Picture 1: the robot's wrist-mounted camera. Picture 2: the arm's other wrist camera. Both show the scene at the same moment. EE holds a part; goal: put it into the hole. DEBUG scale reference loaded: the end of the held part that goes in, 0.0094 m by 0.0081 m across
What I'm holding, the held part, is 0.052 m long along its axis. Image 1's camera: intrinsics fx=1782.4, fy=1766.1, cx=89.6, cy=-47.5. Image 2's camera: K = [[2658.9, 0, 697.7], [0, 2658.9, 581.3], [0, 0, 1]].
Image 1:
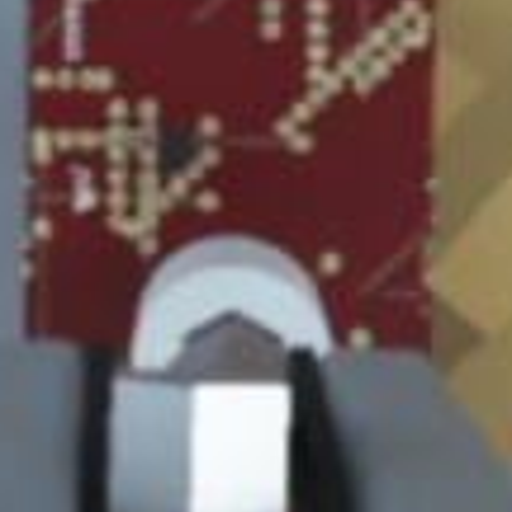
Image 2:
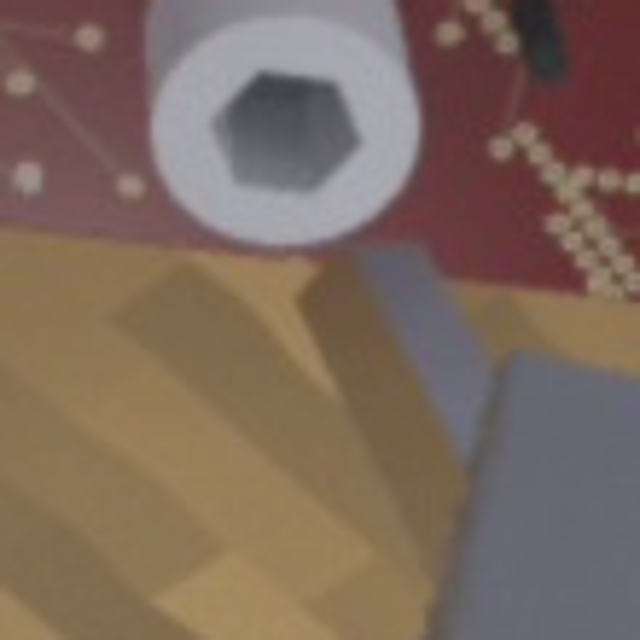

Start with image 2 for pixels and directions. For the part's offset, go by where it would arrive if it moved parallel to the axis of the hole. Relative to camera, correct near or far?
Near

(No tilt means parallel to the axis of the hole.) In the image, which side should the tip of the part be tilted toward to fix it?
Right

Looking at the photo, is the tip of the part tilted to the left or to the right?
To the left.

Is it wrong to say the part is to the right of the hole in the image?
No

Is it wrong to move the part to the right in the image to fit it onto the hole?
Yes
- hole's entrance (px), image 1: [232, 364]
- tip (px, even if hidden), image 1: [236, 381]
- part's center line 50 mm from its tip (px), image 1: [196, 485]
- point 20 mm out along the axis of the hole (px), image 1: [235, 440]
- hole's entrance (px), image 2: [286, 133]
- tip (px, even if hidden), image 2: [366, 295]
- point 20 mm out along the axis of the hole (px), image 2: [311, 317]
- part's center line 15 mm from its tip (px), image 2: [444, 442]
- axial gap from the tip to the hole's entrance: 16.9 mm
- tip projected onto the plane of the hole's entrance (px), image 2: [341, 142]
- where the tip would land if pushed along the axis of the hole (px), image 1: [233, 323]
